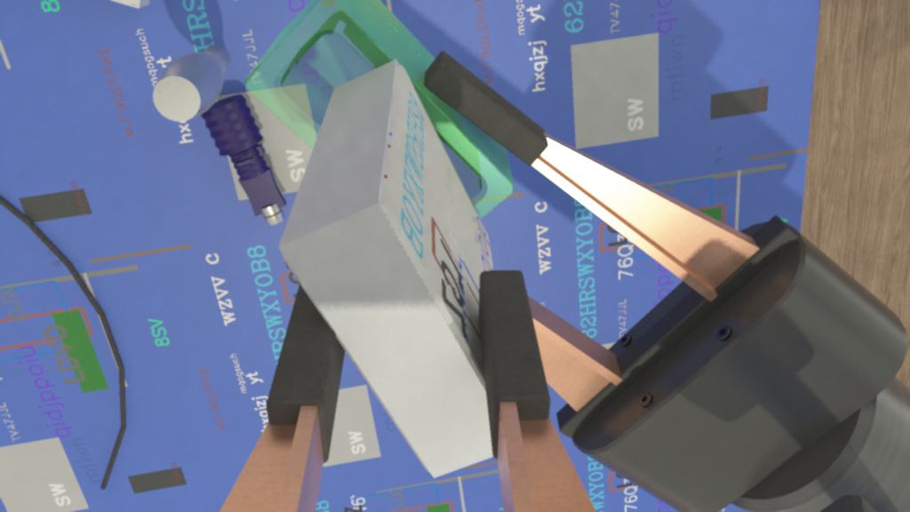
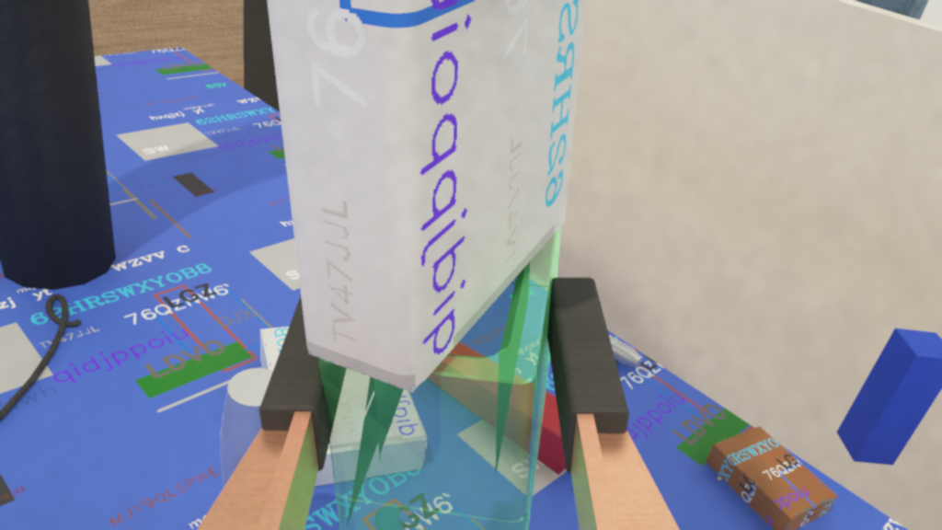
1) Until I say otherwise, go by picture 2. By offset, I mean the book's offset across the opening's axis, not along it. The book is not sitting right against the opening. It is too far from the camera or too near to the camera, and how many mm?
Too near to the camera, by 11.9 mm.
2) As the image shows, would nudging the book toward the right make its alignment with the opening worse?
No
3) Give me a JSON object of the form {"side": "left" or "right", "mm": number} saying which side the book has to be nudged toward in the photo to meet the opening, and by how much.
{"side": "right", "mm": 2.0}
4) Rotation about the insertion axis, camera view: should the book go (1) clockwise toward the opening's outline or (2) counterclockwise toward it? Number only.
2
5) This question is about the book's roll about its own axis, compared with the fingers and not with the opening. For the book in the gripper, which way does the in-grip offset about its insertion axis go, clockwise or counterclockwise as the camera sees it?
counterclockwise
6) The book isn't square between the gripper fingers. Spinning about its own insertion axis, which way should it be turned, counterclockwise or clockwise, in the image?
clockwise
